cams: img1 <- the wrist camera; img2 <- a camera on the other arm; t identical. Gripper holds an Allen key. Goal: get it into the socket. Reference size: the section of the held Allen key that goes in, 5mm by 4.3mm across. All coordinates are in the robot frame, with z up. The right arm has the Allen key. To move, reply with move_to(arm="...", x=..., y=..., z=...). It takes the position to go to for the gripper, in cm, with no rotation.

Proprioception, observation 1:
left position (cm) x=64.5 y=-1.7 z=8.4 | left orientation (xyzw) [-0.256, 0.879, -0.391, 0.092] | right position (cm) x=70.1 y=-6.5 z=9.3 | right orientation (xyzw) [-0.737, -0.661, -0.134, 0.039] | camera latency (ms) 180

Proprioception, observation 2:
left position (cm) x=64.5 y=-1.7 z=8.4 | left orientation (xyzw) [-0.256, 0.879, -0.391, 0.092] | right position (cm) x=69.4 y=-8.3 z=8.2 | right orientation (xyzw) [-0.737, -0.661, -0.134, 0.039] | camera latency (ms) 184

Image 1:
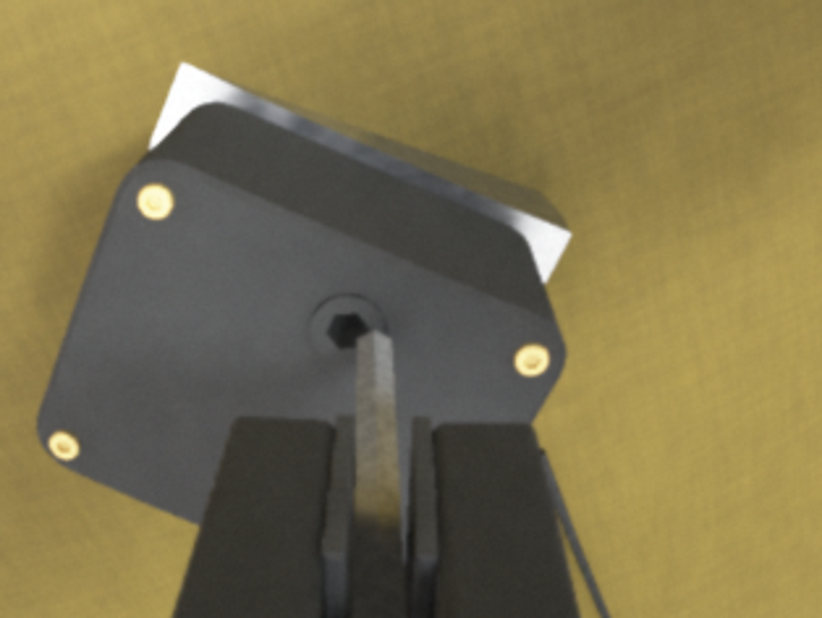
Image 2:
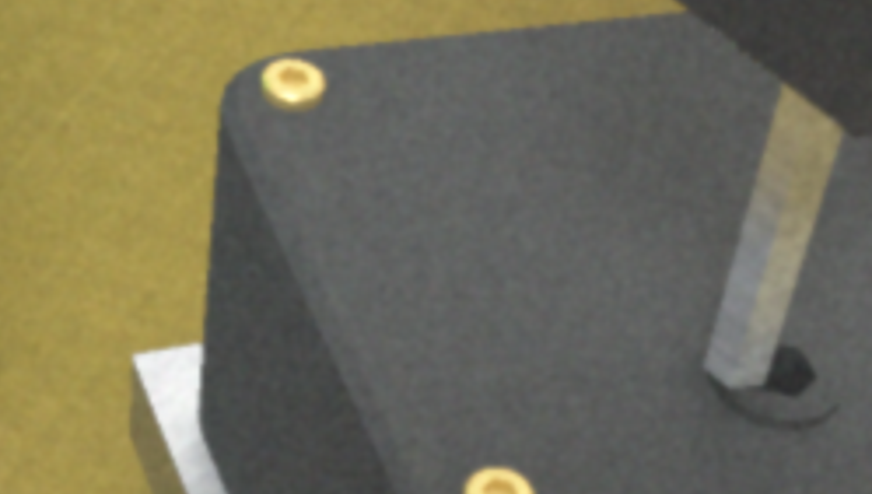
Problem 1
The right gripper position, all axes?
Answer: x=69.4 y=-8.3 z=8.2
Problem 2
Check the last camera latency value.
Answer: 184 ms
